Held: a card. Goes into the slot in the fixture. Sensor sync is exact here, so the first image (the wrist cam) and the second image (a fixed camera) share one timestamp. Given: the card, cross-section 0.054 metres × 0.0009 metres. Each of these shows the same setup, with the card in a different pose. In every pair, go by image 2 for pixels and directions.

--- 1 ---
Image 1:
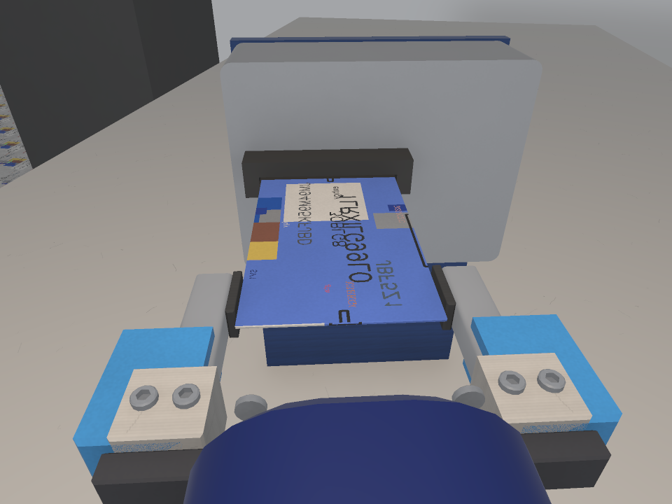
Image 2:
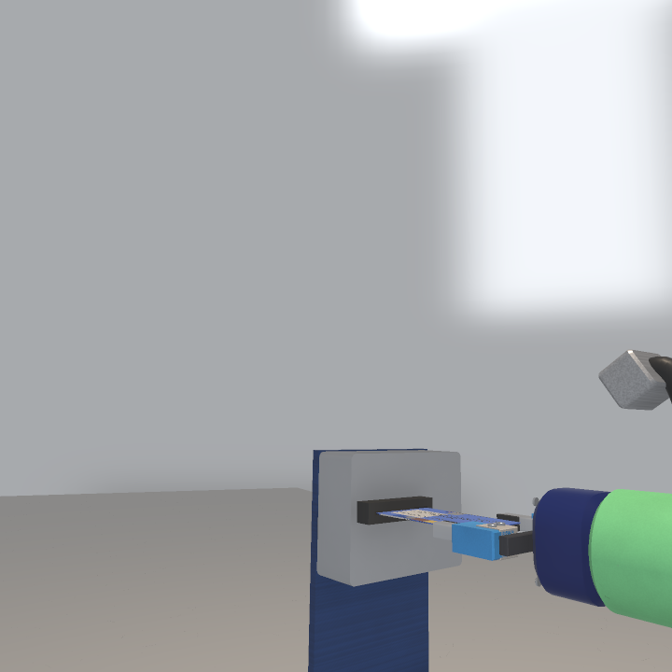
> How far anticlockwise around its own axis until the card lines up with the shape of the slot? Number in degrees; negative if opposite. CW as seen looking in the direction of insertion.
0

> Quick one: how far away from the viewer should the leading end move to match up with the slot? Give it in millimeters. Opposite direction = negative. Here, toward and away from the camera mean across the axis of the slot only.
0.0

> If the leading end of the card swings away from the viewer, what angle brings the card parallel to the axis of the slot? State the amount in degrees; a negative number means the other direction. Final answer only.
0

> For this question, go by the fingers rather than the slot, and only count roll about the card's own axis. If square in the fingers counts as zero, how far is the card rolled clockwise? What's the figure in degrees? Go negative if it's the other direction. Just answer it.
0

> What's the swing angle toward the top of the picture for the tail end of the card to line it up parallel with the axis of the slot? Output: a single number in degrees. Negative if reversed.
0

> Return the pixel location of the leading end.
(402, 510)

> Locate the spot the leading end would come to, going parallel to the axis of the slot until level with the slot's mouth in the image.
(402, 510)

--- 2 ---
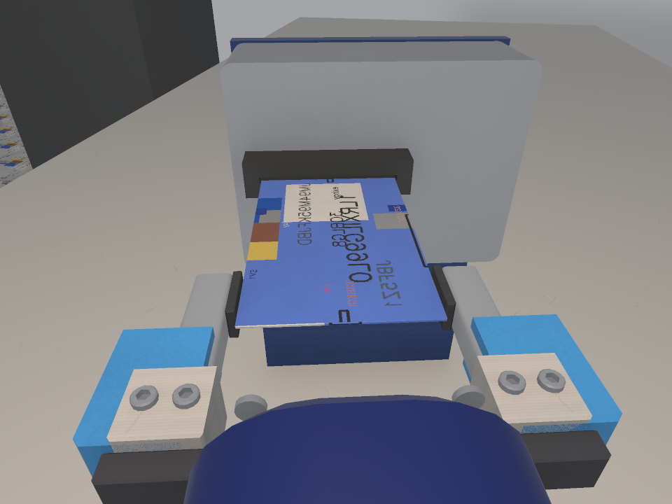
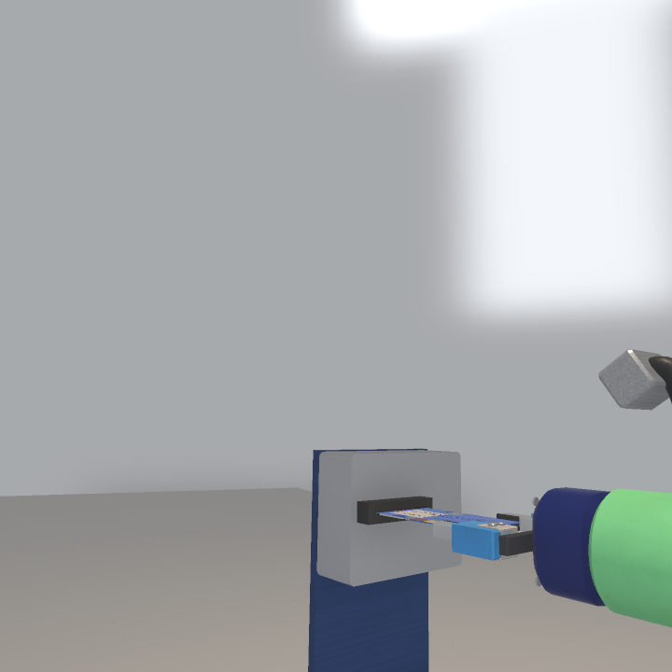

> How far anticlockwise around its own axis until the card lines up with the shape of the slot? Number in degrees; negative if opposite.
0

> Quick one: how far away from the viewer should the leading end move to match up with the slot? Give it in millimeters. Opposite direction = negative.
0.1

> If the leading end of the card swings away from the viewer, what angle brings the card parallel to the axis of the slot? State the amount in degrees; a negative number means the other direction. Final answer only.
0

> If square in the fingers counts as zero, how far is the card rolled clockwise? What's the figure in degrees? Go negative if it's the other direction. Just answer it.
0

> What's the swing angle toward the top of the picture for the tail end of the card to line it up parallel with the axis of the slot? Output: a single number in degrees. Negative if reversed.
0

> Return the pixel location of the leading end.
(402, 510)

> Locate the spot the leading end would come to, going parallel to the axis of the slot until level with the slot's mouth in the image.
(401, 510)

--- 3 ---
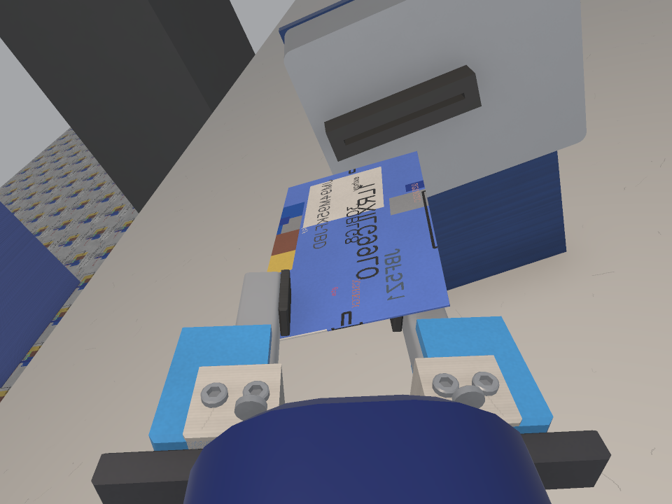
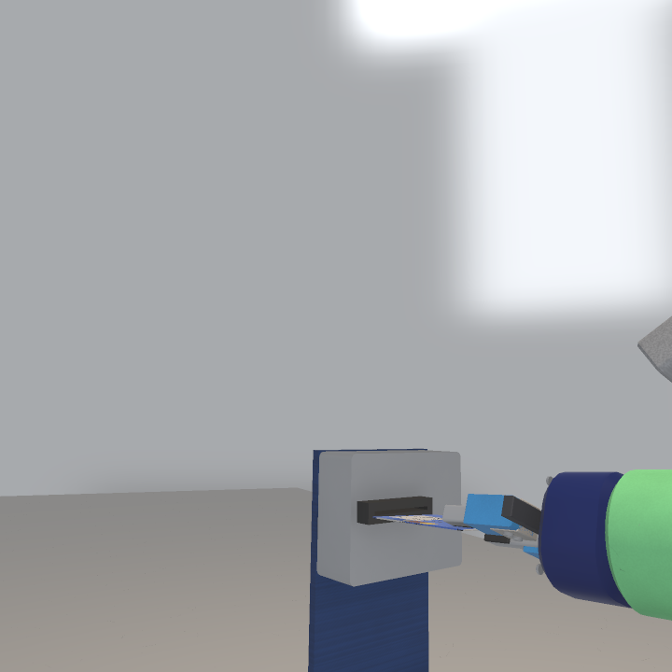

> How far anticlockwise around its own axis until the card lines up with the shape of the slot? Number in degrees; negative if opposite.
2

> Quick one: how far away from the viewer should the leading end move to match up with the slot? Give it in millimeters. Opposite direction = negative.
27.5

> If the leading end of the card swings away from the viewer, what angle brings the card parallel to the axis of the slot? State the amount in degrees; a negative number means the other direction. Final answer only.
-7

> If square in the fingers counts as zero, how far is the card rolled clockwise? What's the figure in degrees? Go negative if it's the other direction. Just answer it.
-19

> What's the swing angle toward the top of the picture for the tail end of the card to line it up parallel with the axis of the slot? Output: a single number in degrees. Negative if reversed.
-2

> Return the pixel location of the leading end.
(404, 516)

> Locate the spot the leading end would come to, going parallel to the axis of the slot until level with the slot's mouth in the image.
(375, 510)

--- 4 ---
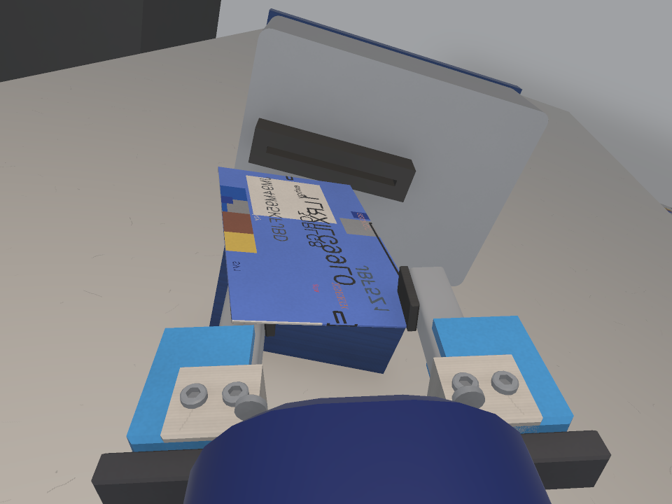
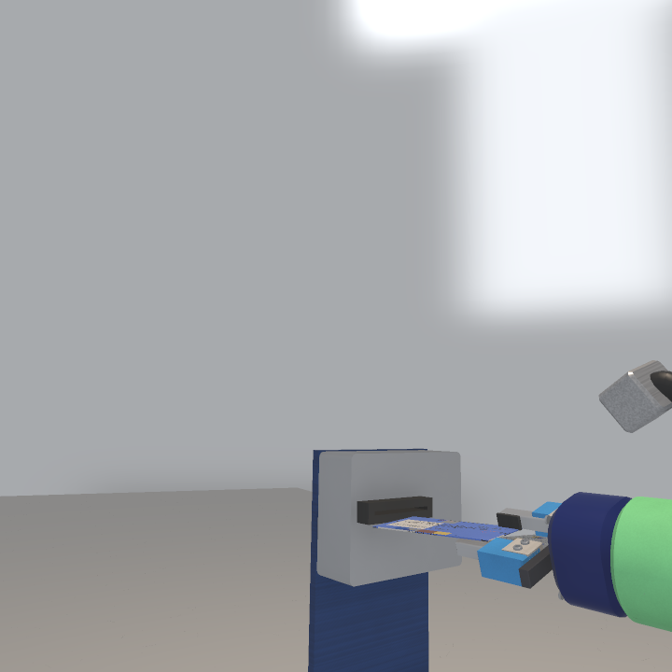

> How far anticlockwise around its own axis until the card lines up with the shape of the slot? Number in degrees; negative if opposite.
-1

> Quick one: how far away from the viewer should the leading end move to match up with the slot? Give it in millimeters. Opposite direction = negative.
16.2

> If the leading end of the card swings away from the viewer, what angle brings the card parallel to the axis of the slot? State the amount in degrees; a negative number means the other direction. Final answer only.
12

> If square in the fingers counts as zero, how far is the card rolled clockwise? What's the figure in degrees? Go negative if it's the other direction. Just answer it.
15

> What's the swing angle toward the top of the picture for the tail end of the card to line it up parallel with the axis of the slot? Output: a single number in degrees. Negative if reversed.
-4

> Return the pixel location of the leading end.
(393, 521)

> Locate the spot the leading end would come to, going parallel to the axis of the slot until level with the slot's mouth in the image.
(385, 519)

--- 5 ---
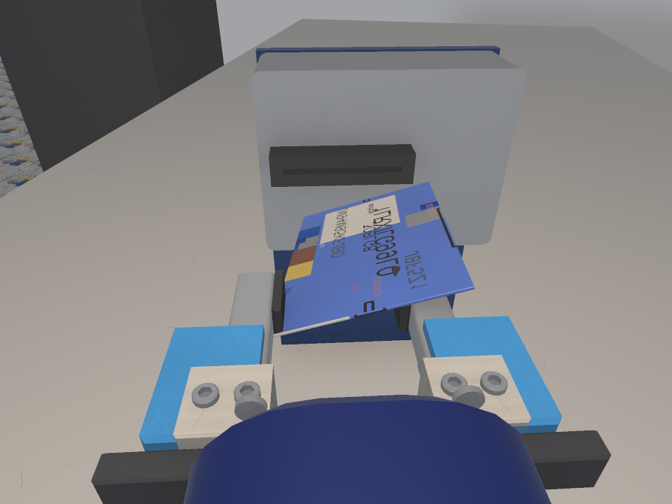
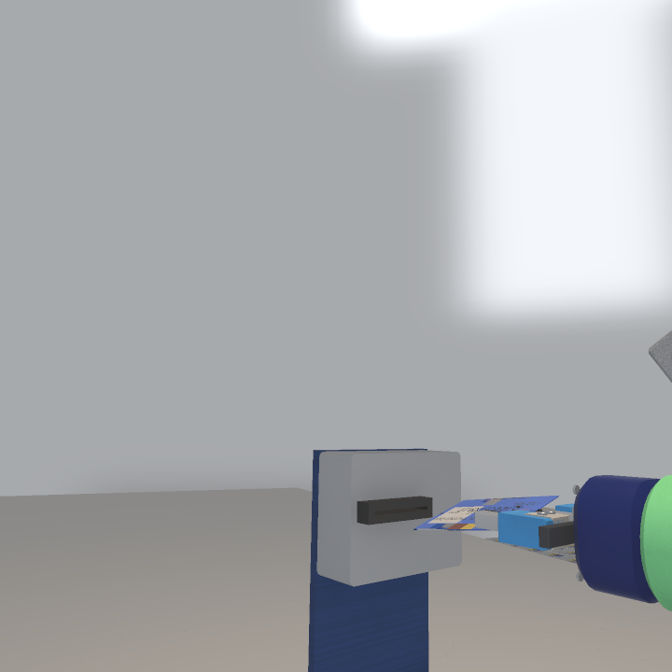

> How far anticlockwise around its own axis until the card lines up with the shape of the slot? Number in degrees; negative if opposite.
-18

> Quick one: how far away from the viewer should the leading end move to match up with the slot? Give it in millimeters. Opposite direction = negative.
-7.1

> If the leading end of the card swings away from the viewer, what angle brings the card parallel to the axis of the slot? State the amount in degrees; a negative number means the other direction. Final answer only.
-7

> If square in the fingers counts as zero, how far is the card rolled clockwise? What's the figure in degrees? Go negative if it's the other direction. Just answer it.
-17

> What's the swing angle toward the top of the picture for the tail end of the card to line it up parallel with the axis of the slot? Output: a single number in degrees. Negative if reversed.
-7

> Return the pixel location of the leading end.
(439, 514)

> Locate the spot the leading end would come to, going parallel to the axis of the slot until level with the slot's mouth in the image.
(408, 509)
